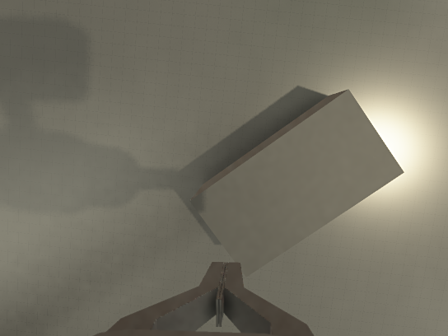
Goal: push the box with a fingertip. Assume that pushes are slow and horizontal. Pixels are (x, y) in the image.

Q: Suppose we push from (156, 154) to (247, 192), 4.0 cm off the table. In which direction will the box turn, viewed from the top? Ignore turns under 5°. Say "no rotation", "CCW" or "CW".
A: CCW

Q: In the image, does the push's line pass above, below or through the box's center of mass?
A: Below it

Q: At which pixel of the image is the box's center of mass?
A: (290, 179)
